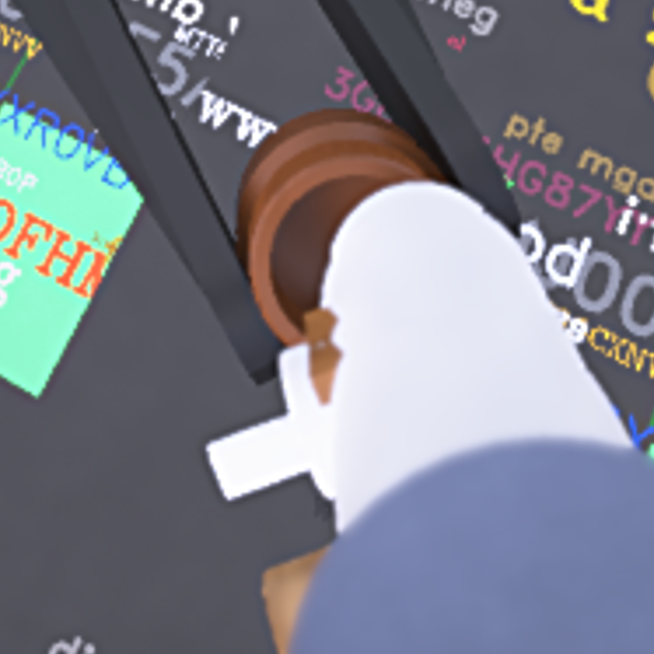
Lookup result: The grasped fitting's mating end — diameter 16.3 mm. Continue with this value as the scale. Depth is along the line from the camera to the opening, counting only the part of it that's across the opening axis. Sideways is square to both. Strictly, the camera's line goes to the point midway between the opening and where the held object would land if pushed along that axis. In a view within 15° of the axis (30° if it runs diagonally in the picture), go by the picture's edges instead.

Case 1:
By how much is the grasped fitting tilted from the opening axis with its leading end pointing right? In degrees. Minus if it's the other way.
+4
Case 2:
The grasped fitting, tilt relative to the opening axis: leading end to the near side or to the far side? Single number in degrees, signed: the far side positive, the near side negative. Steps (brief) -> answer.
If it were straight, the grasped fitting would be seen about 17° from end-on
It's seen about 23° from end-on
Its rear end leans 23 - 17 = 6° to the far side, so its leading end points to the near side
So: -6
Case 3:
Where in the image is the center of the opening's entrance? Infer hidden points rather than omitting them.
(358, 264)
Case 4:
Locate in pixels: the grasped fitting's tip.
(417, 265)
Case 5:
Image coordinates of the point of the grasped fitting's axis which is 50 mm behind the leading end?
(534, 645)
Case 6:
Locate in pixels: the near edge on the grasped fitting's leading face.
(384, 191)
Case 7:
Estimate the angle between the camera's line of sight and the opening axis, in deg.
16°
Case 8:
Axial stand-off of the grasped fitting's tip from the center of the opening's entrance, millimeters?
5.0 mm
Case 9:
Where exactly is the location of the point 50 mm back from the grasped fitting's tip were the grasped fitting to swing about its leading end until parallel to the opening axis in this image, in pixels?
(560, 532)
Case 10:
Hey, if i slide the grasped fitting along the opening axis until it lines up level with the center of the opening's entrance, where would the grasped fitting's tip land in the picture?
(410, 251)
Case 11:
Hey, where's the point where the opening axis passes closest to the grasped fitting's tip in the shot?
(363, 279)
